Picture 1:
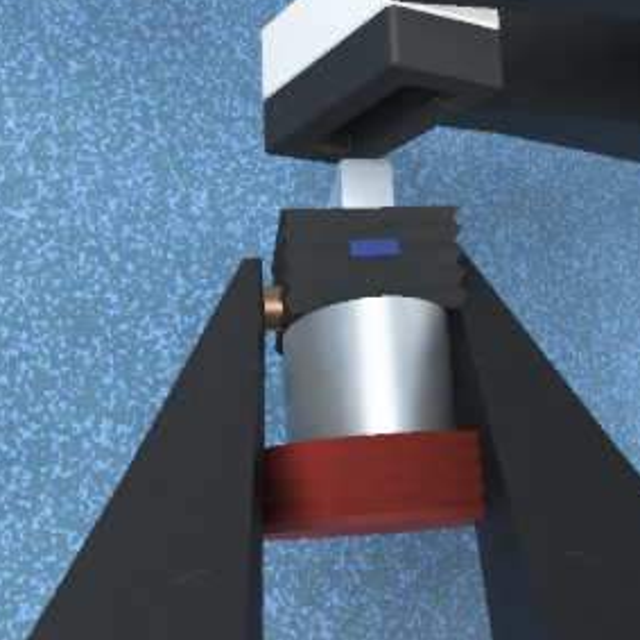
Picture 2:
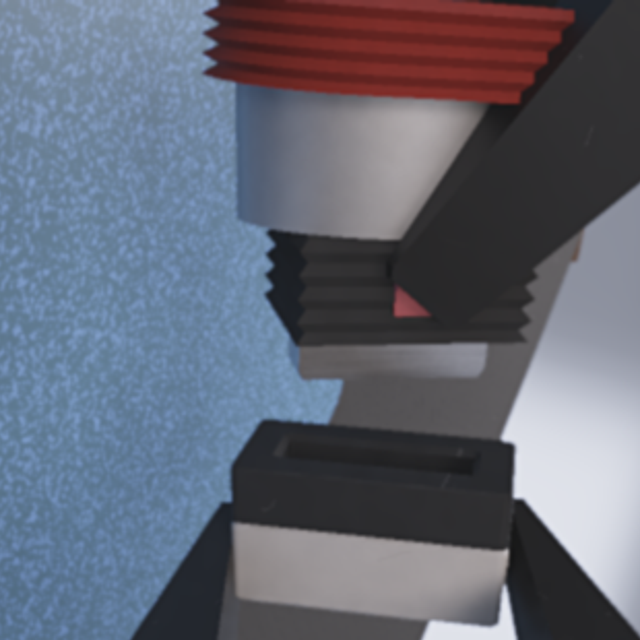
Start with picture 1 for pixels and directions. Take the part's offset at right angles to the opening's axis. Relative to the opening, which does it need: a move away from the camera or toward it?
away

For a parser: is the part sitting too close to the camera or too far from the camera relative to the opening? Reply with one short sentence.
It is too close to the camera.

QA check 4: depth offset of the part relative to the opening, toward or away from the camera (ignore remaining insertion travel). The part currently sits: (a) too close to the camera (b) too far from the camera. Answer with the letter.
a

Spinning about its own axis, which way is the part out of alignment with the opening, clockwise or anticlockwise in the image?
It's out anticlockwise.

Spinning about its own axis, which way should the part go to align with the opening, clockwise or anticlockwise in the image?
It should go clockwise.

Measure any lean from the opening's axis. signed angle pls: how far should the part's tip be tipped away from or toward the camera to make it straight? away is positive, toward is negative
-2°

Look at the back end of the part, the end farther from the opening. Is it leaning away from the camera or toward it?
Toward it

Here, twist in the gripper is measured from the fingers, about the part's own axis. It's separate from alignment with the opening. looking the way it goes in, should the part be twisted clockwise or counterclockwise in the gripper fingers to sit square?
counterclockwise

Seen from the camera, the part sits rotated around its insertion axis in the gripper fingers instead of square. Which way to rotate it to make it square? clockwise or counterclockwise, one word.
counterclockwise

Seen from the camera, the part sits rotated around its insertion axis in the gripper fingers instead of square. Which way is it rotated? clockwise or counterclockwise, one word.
clockwise

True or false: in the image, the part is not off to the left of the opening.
False
